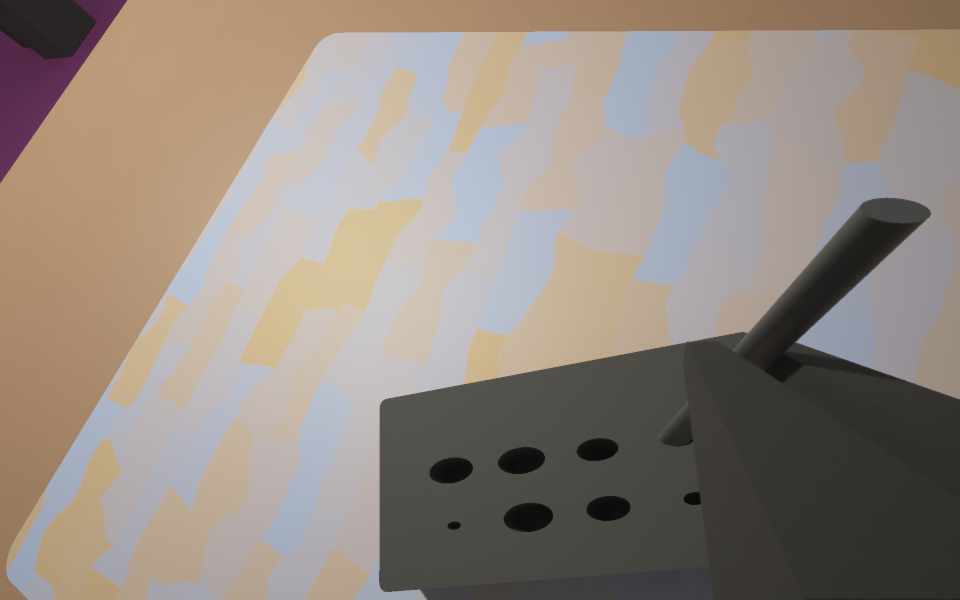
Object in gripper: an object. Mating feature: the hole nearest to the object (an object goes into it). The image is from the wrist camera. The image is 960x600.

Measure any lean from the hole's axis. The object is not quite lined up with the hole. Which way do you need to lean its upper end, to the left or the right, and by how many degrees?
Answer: To the left, 18°
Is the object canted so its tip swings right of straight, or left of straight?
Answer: Left
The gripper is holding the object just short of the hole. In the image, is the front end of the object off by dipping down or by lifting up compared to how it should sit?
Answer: down
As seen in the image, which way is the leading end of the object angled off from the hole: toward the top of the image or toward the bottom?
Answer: bottom
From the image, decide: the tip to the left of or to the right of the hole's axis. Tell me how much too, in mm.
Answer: left, 2 mm
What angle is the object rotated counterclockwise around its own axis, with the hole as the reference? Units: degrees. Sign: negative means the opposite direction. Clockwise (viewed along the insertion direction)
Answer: -4
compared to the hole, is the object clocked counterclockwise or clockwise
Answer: clockwise
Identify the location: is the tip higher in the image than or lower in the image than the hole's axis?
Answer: lower
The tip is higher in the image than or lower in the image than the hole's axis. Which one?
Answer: lower
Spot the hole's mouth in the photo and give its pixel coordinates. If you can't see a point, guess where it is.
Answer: [679, 437]
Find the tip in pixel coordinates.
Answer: [674, 438]
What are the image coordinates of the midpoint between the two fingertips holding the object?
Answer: [735, 349]
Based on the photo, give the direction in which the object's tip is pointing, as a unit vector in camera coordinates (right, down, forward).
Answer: [0.00, 0.56, 0.83]
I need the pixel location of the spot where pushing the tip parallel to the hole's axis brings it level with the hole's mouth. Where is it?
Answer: [673, 444]
